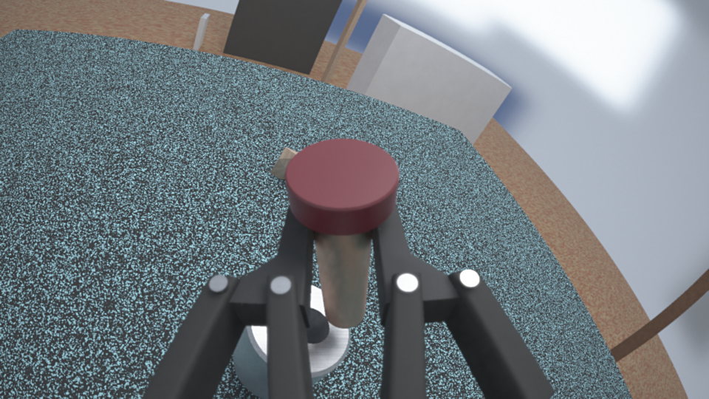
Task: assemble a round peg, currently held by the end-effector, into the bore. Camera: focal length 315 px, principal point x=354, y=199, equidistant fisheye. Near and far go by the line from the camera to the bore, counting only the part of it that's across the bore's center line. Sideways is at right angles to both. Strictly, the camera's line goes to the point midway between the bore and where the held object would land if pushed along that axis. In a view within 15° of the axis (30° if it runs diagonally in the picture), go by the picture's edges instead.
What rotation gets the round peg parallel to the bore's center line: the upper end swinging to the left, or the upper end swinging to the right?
Right

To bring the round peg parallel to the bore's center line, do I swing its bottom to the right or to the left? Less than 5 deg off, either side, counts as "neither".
Left

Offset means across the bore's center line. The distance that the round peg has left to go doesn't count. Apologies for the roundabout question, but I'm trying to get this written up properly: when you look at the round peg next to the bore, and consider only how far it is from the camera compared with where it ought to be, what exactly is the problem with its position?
It's too far from the camera

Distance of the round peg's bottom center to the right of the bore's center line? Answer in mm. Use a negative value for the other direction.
+8.6

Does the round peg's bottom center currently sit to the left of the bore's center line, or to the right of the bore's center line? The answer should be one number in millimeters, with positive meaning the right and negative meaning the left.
+8.6

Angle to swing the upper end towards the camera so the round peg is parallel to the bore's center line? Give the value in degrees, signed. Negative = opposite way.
-16

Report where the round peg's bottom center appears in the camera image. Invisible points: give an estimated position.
x=344, y=312

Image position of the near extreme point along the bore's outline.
x=298, y=338

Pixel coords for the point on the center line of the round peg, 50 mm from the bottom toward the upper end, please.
x=343, y=244

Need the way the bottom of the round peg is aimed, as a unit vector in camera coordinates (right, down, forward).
[-0.01, 0.72, 0.69]

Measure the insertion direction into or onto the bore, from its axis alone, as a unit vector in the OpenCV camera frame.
[-0.41, 0.70, 0.58]

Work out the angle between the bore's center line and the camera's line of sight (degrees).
31 deg

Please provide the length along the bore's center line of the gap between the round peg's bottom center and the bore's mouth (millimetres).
13.1 mm

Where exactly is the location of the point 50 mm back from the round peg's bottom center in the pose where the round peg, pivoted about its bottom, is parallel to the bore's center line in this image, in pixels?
x=402, y=244

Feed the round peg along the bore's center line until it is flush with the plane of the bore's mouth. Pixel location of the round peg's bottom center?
x=334, y=324
